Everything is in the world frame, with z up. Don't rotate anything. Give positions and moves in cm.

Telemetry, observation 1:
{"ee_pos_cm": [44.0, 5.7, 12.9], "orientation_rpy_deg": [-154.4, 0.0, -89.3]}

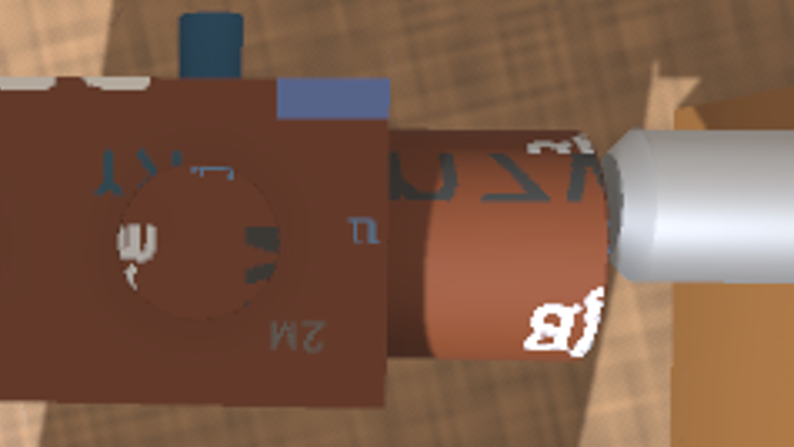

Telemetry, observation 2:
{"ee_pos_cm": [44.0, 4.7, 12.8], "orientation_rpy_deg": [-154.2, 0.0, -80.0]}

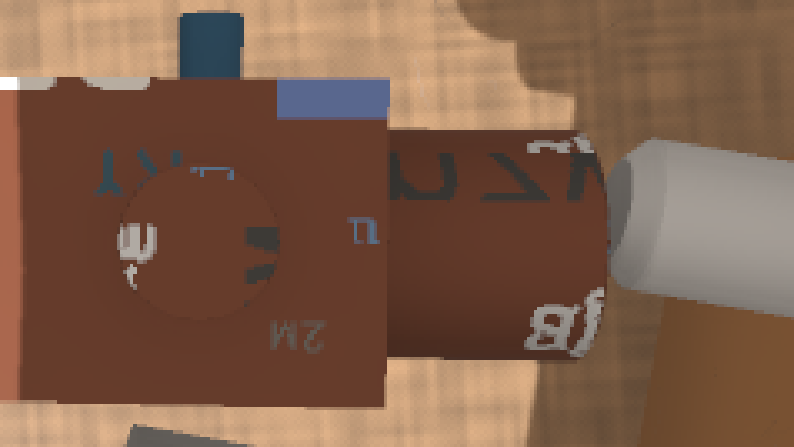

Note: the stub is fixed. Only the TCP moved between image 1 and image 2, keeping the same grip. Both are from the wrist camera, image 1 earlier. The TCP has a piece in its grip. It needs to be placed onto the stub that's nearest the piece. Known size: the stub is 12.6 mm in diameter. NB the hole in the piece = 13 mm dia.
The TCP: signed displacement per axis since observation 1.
[0.0, -1.0, -0.1]

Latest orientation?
[-154.2, 0.0, -80.0]
